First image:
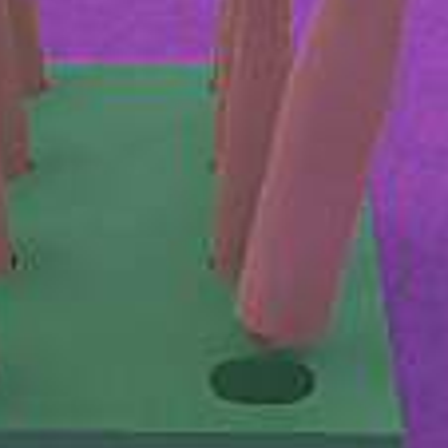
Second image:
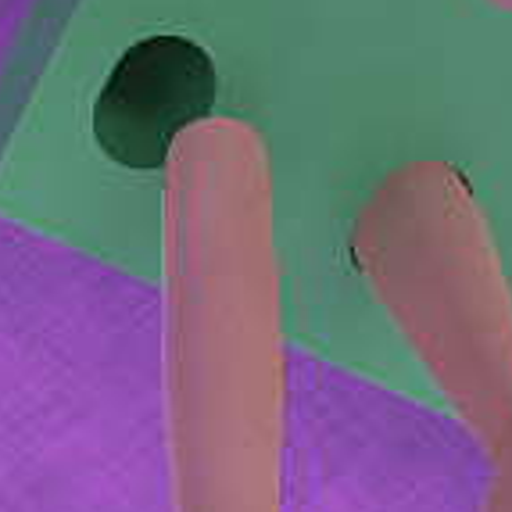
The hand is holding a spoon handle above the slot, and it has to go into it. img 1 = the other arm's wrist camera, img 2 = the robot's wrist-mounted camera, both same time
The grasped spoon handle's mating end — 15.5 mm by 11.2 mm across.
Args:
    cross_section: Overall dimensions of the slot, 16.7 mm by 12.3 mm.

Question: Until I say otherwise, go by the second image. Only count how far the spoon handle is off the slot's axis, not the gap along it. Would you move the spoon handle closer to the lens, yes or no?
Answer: Yes

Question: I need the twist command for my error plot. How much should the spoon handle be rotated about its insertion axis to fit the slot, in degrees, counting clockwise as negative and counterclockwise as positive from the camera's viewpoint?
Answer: -25°

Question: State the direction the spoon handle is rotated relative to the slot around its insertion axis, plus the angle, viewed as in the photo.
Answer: counterclockwise, 25°

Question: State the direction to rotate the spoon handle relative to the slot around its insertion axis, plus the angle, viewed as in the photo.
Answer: clockwise, 25°

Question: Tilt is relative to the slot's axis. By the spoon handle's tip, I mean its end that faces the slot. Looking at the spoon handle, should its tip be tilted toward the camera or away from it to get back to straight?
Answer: away

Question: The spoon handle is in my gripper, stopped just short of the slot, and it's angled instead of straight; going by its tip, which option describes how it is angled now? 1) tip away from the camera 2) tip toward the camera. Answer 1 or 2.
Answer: 2

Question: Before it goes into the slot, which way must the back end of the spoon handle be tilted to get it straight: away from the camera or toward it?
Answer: The back end must be tilted 8° toward the camera.

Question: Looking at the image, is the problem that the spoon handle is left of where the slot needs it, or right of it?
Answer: It's right of it.

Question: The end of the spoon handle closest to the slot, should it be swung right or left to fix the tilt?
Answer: It should be swung left.

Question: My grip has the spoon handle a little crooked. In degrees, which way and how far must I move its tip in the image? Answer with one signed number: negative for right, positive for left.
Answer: 6°
